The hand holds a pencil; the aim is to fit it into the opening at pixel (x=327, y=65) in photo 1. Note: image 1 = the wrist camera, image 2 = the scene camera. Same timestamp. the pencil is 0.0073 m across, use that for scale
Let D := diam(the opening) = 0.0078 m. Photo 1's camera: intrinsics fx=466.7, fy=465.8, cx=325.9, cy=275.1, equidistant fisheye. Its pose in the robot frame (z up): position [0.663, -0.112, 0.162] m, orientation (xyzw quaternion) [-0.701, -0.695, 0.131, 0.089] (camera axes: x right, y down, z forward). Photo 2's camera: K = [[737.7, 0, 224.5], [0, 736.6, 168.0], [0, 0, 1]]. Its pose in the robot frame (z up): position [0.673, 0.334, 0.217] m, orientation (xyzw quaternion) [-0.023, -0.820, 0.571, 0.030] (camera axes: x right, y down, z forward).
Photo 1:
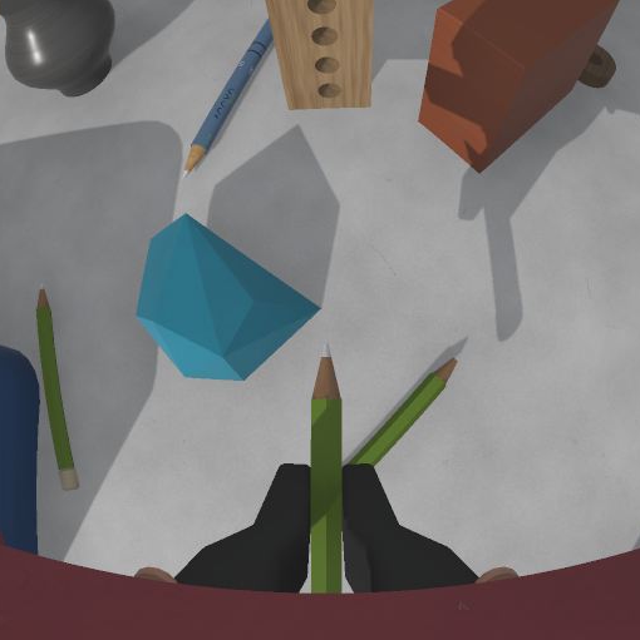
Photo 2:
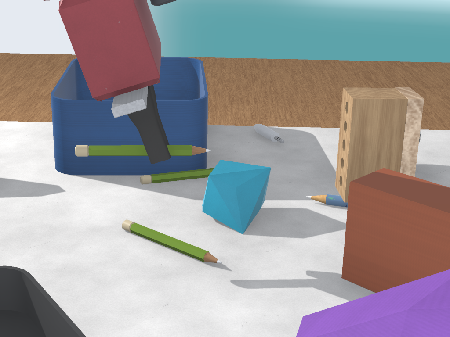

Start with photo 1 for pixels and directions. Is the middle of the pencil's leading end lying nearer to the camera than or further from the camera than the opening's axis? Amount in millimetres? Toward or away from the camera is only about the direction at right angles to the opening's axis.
9.2 mm nearer

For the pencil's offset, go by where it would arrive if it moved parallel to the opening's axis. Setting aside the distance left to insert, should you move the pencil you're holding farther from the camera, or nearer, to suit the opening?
Farther
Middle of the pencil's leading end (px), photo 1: [326, 343]
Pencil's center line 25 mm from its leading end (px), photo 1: [326, 460]
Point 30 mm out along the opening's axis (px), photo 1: [327, 142]
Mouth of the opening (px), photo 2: [342, 163]
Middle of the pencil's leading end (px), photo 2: [210, 150]
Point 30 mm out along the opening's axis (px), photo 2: [297, 163]
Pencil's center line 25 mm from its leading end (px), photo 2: [171, 150]
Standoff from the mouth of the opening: 87.3 mm
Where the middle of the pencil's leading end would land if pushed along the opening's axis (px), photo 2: [343, 150]
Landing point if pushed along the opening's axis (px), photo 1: [326, 44]
